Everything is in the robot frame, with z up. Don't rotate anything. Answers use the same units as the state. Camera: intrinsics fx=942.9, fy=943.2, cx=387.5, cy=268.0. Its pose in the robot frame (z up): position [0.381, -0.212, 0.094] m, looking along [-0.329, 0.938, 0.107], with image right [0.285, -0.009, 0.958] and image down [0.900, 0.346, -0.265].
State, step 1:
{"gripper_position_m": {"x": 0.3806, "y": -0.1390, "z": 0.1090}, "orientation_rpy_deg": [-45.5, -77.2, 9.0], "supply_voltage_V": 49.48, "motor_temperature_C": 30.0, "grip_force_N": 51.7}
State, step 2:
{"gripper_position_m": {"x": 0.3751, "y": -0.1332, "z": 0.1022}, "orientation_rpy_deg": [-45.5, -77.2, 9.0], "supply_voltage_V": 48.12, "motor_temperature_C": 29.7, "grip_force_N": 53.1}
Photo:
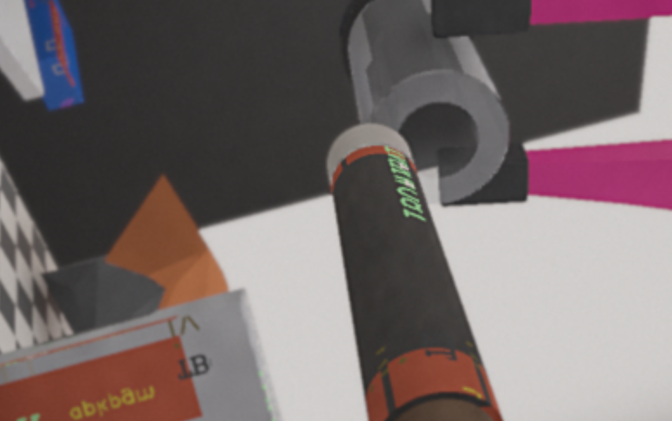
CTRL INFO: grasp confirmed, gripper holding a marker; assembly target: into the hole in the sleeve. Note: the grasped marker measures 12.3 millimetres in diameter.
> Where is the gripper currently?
{"x": 0.3751, "y": -0.1332, "z": 0.1022}
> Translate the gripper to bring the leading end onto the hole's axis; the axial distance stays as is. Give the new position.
{"x": 0.3780, "y": -0.1320, "z": 0.1132}
